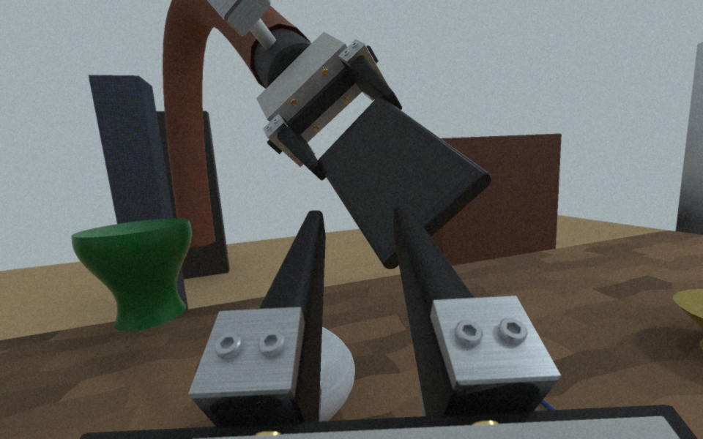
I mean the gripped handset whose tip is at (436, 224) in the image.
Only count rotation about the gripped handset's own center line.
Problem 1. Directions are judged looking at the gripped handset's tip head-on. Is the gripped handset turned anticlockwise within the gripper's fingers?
Yes
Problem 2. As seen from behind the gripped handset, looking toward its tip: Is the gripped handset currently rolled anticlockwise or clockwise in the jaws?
Clockwise
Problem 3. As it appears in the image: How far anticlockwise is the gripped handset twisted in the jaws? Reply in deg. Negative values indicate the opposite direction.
+5
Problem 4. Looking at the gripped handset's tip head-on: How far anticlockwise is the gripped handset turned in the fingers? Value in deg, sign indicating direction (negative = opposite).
+5
